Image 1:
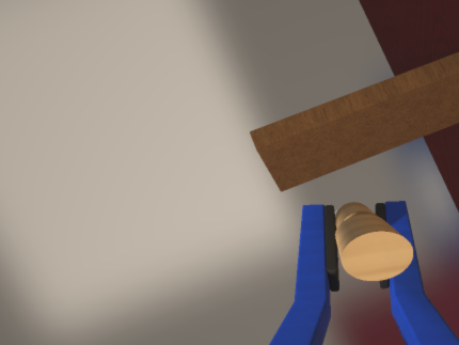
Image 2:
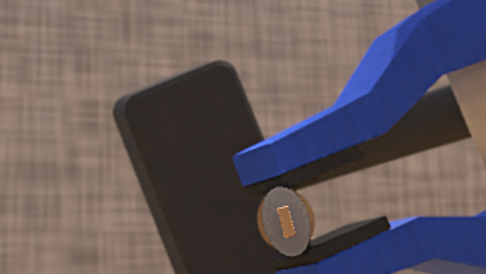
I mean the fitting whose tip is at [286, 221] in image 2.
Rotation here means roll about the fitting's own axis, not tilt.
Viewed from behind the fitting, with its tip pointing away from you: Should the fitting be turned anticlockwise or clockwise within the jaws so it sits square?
Clockwise
